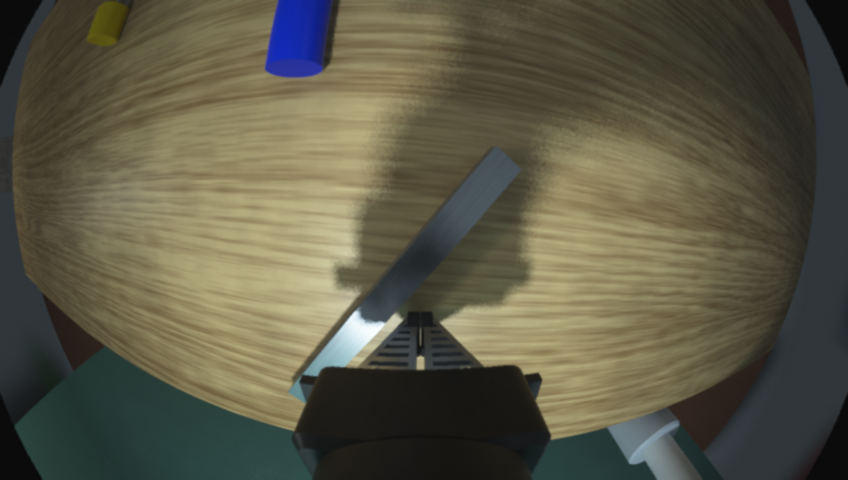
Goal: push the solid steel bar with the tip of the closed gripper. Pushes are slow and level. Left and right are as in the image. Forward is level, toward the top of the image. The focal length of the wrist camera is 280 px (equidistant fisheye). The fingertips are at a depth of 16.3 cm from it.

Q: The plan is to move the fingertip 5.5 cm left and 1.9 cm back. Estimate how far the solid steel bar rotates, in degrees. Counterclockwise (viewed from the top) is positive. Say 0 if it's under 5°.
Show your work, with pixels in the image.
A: The push goes from (420, 323) to (335, 345).
In the image, it goes mostly left.
The center of mass is at (378, 304).
The push's line passes below the center of mass.
Pushing left, below the center of mass, turns it clockwise.
Answer: -11

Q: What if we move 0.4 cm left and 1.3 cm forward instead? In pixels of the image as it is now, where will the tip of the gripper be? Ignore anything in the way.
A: (413, 303)

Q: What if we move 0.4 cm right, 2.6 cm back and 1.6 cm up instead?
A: (426, 372)

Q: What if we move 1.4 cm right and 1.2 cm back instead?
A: (442, 339)

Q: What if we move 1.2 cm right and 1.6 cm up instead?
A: (442, 338)
